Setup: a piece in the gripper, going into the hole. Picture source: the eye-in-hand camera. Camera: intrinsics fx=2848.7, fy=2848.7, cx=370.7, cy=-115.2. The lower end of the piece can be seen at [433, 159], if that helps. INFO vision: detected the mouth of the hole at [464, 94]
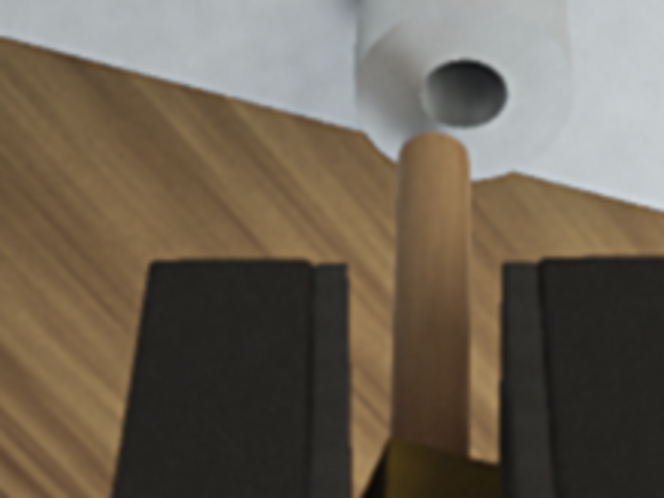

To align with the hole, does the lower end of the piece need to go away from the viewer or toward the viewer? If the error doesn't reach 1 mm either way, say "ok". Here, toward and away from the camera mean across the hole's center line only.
Toward
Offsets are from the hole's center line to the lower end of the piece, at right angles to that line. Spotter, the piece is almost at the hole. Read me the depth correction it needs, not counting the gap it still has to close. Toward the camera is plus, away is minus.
+3 mm
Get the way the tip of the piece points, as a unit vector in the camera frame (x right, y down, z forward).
[0.03, -0.58, 0.82]
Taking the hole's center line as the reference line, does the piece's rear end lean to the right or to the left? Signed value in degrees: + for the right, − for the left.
-0.9
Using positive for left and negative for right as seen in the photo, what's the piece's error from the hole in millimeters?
+2 mm
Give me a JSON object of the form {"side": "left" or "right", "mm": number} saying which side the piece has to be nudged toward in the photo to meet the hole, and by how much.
{"side": "right", "mm": 2}
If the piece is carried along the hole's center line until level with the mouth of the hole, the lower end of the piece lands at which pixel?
[433, 137]
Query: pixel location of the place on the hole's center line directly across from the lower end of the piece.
[464, 116]
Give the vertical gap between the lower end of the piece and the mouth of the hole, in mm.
2
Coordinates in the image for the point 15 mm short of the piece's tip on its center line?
[431, 326]
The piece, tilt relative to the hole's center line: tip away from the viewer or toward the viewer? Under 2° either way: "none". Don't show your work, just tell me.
none
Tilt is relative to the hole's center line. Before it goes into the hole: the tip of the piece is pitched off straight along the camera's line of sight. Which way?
Toward the lens
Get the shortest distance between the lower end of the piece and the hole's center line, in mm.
4
